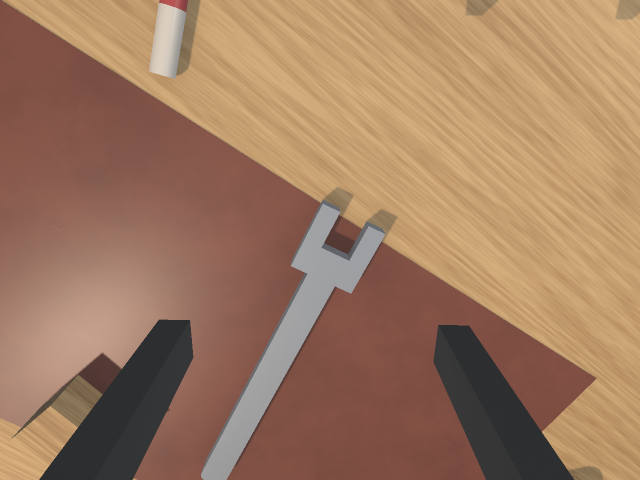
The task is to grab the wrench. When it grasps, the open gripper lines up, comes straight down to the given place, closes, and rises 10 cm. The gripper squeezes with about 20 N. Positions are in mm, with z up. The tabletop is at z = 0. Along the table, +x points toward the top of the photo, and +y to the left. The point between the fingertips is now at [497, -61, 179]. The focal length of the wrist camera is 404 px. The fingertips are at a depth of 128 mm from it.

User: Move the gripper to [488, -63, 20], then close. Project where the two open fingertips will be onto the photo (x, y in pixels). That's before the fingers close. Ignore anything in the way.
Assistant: [263, 225] and [374, 227]

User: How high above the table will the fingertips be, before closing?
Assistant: 20 mm

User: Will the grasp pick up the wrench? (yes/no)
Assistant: no

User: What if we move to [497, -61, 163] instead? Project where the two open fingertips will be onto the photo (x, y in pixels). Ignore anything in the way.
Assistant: [205, 313] and [423, 317]

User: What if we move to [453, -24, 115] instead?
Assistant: [166, 345] and [319, 348]

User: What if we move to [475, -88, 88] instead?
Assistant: [296, 282] and [435, 285]

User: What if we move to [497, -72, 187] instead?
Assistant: [223, 351] and [479, 356]

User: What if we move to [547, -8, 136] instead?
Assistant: [72, 163] and [275, 167]

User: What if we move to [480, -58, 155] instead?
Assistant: [207, 342] and [406, 346]

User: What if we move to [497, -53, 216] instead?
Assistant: [108, 426] and [443, 432]
